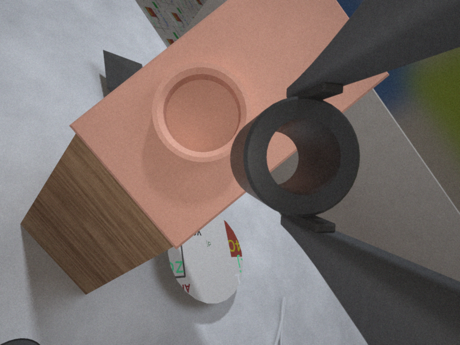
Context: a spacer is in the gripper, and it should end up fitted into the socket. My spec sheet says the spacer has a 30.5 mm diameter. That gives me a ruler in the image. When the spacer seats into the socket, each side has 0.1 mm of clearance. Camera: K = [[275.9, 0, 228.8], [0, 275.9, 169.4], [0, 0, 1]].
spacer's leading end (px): (272, 158)
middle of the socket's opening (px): (202, 112)
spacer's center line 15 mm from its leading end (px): (285, 157)
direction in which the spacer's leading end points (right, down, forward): [-0.11, -0.03, 0.99]
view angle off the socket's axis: 9 degrees

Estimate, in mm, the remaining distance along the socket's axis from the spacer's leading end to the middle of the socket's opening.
Unclear from nearly end-on: probably 6 to 18 mm. A look from the side would help.
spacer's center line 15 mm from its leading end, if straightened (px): (284, 159)
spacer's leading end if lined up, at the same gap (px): (201, 107)
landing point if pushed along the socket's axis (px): (265, 158)

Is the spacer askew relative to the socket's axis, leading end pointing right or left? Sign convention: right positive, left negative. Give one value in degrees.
-1

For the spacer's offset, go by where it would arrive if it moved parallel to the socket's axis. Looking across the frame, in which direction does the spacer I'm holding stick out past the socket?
To the right.

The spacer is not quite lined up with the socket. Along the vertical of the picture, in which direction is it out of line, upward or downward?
Downward

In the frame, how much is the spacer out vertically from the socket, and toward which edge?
17.7 mm, toward the bottom edge

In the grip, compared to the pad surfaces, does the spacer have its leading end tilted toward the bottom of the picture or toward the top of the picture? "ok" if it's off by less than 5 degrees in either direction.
ok

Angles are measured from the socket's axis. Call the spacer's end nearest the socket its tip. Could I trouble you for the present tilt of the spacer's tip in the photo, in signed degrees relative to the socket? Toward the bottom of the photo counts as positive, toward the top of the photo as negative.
+2°

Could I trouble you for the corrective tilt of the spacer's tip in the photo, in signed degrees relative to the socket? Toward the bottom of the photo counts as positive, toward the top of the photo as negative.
-2°
